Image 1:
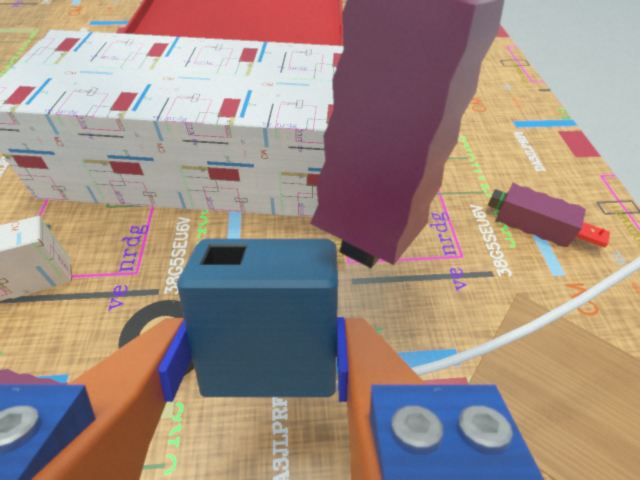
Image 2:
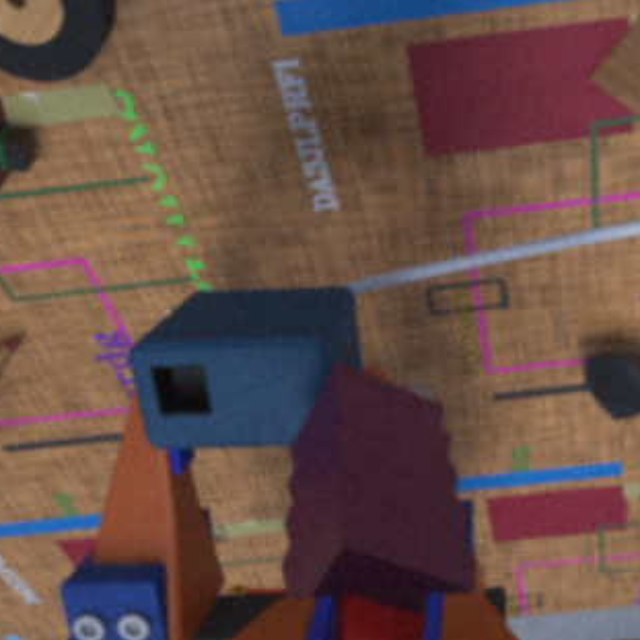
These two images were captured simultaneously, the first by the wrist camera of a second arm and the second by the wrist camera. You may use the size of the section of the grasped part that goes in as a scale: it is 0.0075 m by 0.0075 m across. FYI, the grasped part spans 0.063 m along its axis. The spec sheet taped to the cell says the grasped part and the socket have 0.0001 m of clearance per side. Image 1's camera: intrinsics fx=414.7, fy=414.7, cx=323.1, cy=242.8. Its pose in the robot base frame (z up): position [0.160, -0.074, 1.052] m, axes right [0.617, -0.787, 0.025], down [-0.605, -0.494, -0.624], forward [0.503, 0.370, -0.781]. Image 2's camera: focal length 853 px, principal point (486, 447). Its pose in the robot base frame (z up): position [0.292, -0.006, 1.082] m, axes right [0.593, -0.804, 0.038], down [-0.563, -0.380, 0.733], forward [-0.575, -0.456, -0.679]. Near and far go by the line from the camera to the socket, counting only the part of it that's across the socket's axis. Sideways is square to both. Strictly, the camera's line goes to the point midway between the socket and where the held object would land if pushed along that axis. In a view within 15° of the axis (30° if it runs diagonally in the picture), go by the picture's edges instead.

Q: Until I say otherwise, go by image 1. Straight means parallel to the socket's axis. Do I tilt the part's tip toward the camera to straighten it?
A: Yes.
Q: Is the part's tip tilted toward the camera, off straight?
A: No.
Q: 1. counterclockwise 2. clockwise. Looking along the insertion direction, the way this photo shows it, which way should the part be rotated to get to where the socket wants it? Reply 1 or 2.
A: 1
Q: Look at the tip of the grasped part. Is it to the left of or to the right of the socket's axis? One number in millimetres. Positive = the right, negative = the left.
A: 29.0
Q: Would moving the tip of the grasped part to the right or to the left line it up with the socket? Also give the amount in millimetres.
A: Left, 29.0 mm
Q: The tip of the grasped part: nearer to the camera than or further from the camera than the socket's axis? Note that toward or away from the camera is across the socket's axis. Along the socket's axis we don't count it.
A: Nearer
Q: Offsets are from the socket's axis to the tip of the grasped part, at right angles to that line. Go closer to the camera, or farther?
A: Farther.
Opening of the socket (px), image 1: (224, 253)
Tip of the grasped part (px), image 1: (363, 252)
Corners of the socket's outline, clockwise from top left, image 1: (210, 244), (245, 244), (239, 263), (201, 263)
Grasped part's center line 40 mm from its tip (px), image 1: (418, 45)
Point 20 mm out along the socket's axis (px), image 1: (212, 163)
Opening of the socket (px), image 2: (181, 390)
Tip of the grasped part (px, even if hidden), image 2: (364, 402)
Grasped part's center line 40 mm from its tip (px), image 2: (375, 573)
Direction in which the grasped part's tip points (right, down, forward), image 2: [-0.15, -0.56, 0.82]
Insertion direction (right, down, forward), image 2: [0.00, -0.43, 0.90]
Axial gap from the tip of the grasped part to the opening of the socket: 1.8 mm
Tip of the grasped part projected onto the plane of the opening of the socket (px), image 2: (366, 398)
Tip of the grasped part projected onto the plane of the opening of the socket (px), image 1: (362, 259)
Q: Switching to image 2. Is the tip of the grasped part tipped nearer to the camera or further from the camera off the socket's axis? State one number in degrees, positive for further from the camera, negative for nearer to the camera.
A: -2
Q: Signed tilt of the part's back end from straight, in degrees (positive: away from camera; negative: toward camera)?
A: +2°
